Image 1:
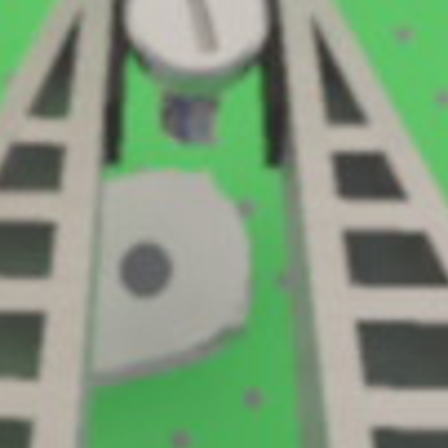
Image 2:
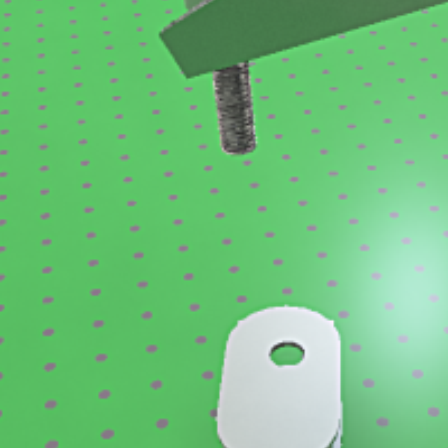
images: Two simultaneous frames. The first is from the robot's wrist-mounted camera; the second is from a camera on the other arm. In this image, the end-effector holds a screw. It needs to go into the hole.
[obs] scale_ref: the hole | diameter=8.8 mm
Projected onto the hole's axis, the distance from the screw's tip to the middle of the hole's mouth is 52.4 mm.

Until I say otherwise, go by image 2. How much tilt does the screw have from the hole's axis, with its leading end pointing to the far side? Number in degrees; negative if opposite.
-6
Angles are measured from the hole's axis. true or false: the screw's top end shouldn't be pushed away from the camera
true
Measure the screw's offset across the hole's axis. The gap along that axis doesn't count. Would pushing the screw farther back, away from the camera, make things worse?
Yes
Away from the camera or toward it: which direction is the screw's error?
Away from the camera.
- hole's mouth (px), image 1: (145, 269)
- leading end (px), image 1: (186, 116)
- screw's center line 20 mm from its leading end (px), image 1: (191, 66)
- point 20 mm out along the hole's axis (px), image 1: (133, 249)
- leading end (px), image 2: (238, 147)
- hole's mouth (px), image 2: (287, 354)
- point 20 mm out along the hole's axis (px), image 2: (283, 294)
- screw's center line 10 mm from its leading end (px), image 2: (234, 105)
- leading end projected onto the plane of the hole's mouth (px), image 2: (255, 319)
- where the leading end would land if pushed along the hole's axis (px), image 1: (206, 197)
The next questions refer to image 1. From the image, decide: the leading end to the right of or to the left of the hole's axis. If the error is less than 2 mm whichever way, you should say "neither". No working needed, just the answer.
right
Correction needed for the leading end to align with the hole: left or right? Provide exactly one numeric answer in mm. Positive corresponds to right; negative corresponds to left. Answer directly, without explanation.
-9.9
